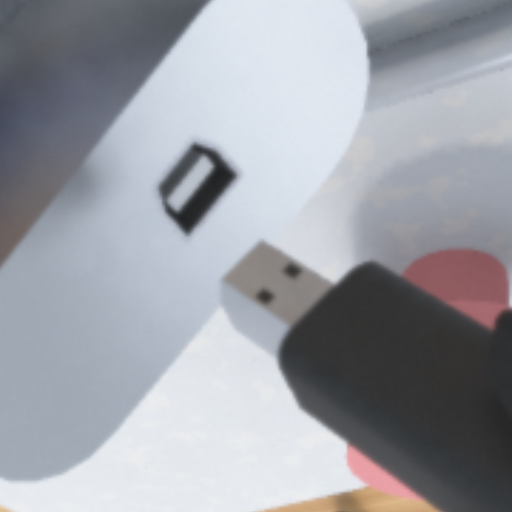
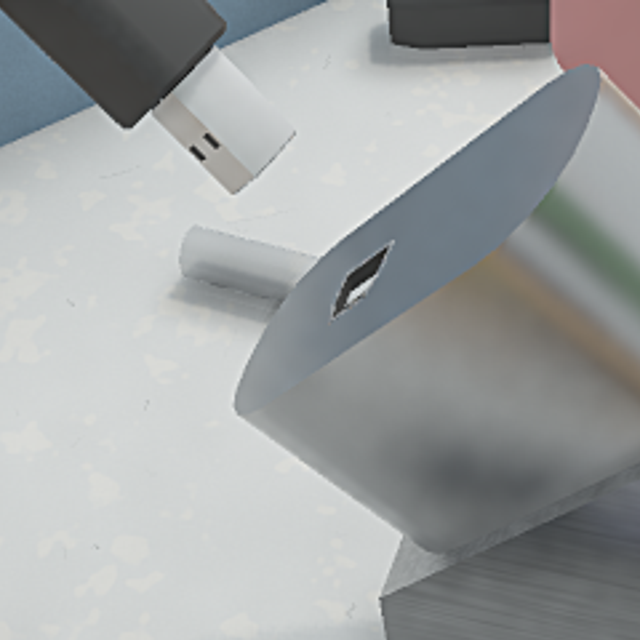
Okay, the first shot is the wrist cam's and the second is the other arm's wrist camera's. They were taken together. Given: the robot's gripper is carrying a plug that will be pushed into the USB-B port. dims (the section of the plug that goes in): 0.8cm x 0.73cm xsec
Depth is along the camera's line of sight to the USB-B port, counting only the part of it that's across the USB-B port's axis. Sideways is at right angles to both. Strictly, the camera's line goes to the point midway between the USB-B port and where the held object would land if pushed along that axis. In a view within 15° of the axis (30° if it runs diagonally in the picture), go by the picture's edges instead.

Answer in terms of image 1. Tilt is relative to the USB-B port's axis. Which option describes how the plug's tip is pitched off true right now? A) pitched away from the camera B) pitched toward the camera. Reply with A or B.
B
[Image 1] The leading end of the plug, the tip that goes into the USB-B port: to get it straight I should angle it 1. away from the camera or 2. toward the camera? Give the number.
1
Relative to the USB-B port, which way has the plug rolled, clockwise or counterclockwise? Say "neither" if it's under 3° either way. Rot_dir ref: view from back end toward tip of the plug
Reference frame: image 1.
Clockwise
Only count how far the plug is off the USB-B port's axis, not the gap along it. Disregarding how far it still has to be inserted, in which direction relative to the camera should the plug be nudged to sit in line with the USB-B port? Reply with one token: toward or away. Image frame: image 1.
away
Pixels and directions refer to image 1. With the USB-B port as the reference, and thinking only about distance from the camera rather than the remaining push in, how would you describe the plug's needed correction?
Further from the camera
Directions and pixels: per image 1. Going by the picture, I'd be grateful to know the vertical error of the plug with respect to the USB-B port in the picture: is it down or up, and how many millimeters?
Down, 5.5 mm
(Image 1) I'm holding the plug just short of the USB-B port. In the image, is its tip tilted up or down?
Up
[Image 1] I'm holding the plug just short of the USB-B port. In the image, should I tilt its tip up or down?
Down
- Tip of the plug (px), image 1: [250, 280]
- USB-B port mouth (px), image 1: [194, 185]
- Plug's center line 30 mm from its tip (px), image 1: [485, 436]
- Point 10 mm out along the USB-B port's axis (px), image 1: [248, 214]
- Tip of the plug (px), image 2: [263, 166]
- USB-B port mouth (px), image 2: [358, 283]
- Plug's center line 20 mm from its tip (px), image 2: [118, 19]
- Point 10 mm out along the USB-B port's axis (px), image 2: [290, 228]
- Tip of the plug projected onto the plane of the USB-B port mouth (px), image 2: [385, 267]
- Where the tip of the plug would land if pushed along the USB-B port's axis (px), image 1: [156, 223]
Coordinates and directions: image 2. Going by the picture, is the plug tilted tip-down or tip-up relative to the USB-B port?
tip-down
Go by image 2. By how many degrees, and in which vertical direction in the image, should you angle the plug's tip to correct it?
6° up
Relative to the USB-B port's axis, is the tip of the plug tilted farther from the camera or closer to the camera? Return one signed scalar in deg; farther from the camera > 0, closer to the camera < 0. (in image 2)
-5
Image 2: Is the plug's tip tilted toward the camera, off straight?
Yes.
